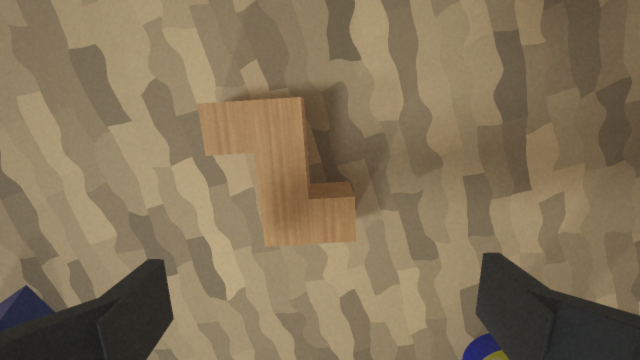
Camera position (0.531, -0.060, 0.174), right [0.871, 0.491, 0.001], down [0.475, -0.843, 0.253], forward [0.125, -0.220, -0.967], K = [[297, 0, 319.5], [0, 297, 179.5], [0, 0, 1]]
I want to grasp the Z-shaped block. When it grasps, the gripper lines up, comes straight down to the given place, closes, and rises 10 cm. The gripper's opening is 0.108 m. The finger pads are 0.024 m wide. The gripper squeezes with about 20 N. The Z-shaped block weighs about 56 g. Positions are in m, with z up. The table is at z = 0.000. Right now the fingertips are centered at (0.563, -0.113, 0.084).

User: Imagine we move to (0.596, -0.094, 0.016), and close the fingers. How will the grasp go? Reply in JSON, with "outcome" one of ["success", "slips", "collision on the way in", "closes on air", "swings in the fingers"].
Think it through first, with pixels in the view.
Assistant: Open fingertips: (293, 216) and (483, 212)
Their height above the table: 0.016 m
Way in: a finger hits the Z-shaped block at (291, 244).
Answer: {"outcome": "collision on the way in"}

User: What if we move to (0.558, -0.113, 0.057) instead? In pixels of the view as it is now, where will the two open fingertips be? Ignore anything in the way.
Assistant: (187, 246) and (435, 241)

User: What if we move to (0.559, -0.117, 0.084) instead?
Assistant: (154, 293) and (461, 287)
